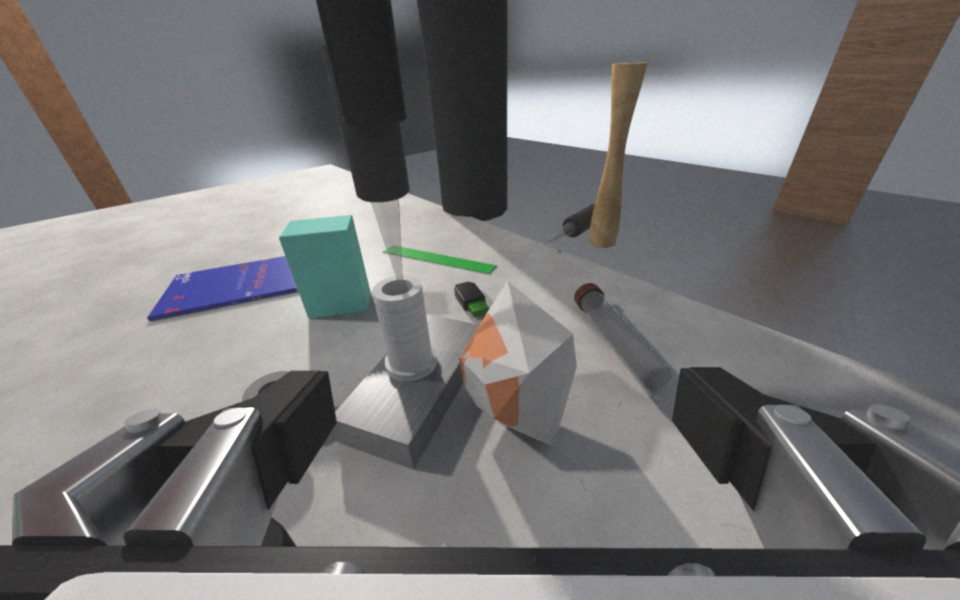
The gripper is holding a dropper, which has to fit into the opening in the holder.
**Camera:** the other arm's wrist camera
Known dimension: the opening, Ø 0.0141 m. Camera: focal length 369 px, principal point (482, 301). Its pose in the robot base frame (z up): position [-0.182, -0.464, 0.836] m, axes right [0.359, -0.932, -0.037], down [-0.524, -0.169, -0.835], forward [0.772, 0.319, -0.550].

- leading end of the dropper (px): (400, 283)
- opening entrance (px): (397, 287)
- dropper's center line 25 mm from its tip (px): (391, 232)
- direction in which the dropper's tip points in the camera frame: [0.03, 0.82, 0.57]
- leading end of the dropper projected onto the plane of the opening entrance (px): (401, 286)
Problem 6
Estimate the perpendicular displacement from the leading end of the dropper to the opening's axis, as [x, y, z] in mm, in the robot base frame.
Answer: [-1.3, 1.2, 0.0]
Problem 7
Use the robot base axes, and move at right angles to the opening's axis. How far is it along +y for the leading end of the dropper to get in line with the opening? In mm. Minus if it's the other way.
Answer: 1.2
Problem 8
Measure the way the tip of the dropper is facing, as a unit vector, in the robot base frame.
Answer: [0.02, 0.01, -1.00]
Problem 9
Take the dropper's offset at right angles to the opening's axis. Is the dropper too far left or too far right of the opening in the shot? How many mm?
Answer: Right, 1.8 mm
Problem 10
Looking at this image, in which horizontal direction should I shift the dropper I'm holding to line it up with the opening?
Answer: To the left.
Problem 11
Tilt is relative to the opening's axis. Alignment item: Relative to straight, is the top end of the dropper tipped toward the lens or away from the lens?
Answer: The top end is tipped 1.6° toward the lens.
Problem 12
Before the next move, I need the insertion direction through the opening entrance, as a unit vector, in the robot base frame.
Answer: [0.00, 0.00, -1.00]
